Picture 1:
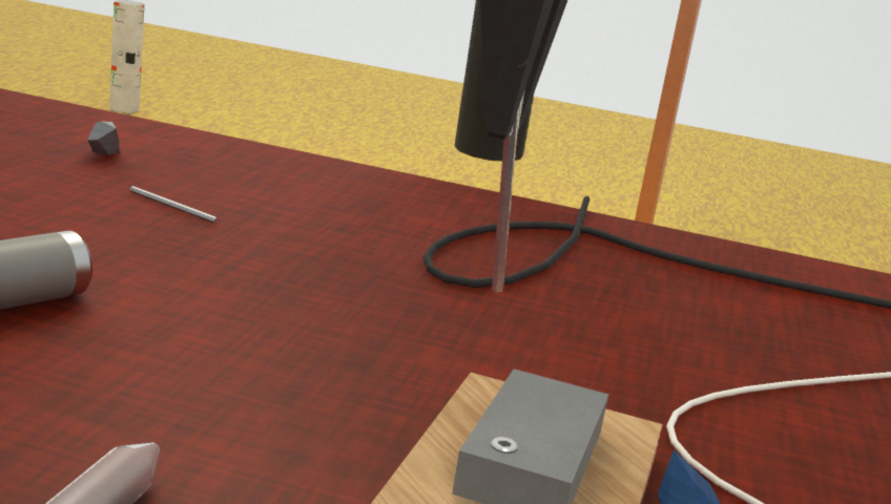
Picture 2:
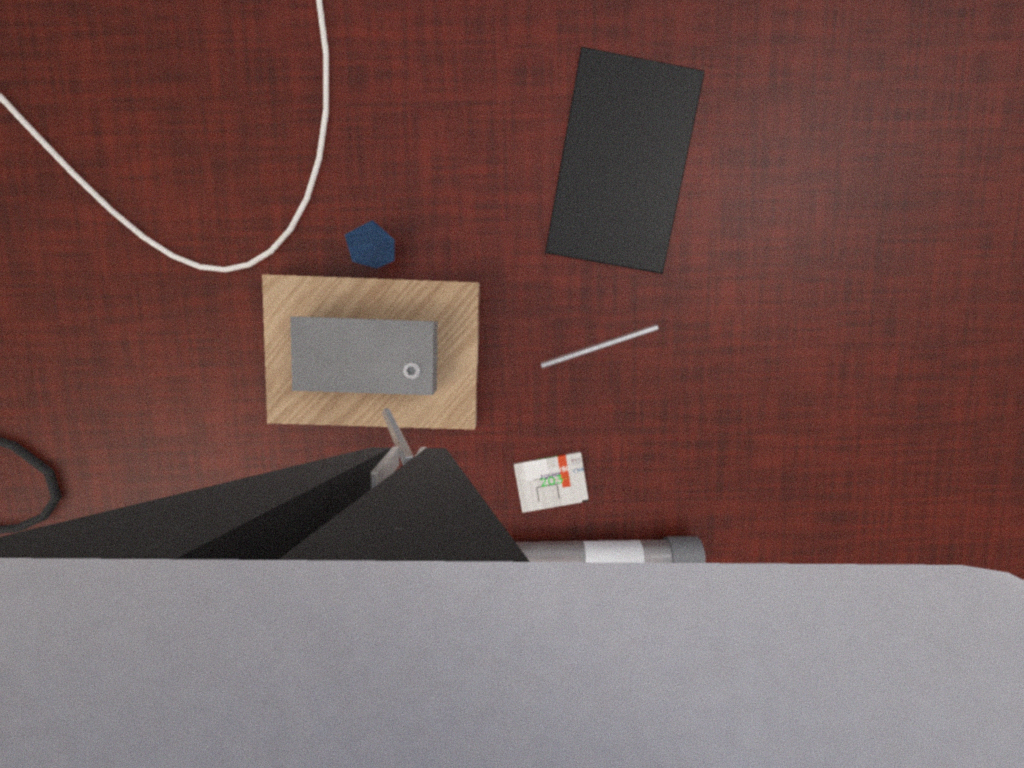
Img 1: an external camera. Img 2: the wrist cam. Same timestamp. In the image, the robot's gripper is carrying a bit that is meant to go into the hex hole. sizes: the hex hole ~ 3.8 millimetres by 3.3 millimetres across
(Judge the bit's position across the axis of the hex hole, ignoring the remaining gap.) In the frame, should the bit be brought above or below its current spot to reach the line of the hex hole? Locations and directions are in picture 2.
Above
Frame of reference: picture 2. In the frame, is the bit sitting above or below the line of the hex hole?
Below
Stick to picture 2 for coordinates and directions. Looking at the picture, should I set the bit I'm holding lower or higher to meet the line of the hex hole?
higher
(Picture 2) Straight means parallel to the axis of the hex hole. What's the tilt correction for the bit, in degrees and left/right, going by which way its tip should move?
18° right
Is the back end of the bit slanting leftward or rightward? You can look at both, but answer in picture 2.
It slants rightward.
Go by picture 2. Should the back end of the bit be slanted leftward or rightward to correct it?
It should be slanted leftward.
